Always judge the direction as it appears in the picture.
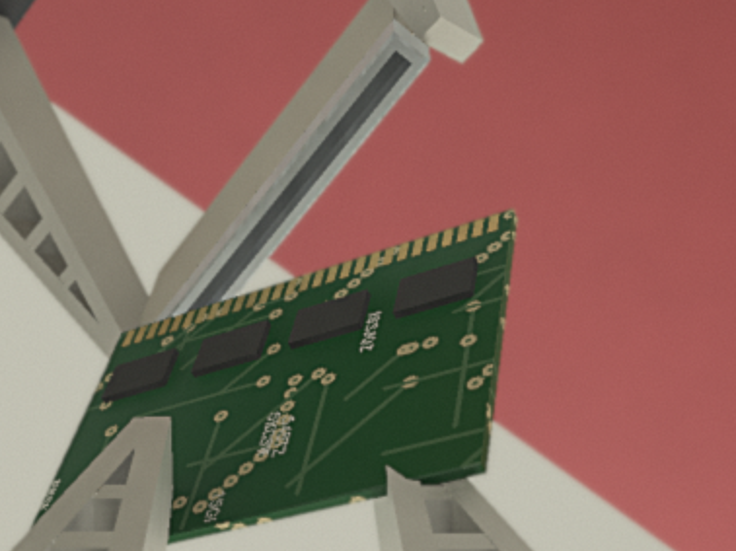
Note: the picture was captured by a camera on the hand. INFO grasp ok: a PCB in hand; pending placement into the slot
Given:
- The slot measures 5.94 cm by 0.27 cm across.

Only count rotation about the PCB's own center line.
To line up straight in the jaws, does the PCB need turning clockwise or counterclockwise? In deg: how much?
28° clockwise
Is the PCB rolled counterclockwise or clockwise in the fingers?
counterclockwise
